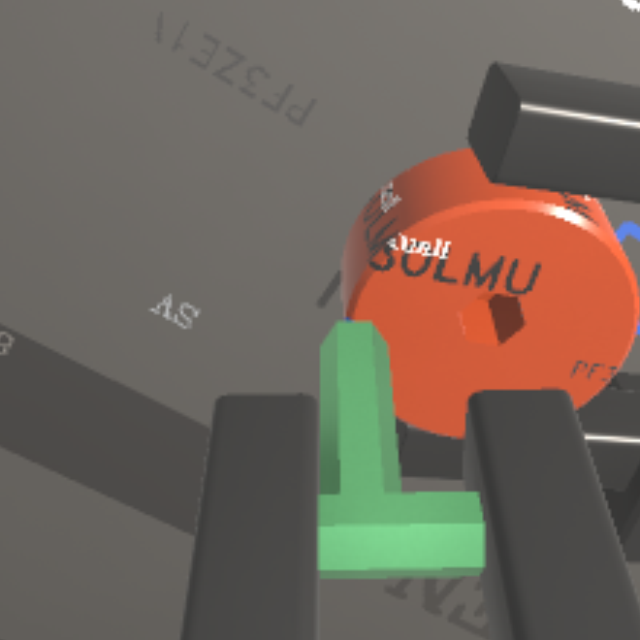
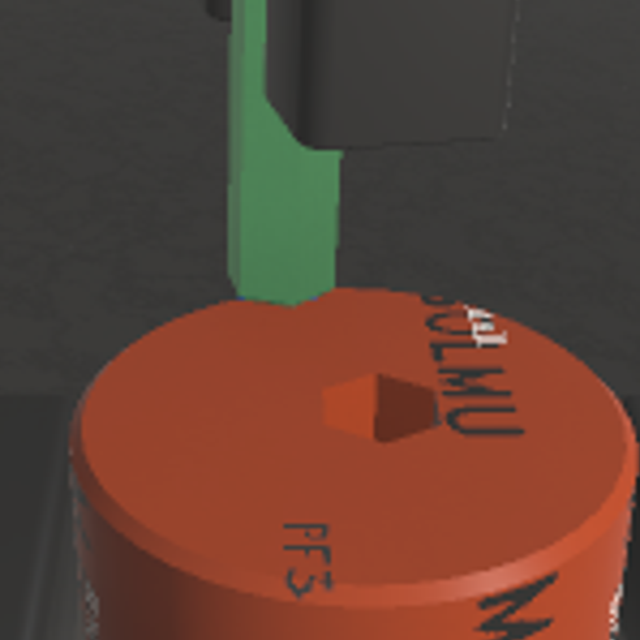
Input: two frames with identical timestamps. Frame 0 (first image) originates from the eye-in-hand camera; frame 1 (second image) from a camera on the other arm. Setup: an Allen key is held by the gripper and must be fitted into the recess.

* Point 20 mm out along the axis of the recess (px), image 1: (517, 416)
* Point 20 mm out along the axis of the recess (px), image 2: (391, 153)
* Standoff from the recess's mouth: 0.7 mm
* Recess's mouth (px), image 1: (492, 319)
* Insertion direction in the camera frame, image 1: [-0.03, -0.57, 0.82]

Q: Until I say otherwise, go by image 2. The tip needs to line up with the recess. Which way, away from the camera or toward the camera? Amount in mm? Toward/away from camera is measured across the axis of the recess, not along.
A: 17.4 mm toward

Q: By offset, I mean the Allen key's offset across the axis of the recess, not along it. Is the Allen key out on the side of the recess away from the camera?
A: Yes
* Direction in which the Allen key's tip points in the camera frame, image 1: [-0.02, -0.55, 0.84]

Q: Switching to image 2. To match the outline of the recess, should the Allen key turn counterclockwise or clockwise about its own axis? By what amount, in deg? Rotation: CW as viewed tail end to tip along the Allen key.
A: 13.2 degrees clockwise
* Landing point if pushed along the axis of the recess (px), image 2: (280, 294)
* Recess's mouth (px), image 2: (381, 406)

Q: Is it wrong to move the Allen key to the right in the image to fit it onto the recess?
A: No

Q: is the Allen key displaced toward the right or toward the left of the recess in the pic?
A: toward the left
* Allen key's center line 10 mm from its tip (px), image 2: (283, 175)
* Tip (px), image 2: (280, 286)

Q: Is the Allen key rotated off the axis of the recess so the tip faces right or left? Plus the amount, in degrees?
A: 1.3 degrees left
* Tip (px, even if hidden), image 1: (354, 343)
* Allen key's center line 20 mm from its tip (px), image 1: (358, 439)
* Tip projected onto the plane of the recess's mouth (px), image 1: (353, 340)

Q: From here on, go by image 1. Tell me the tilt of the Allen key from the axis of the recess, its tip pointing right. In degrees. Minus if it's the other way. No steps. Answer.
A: 0.5
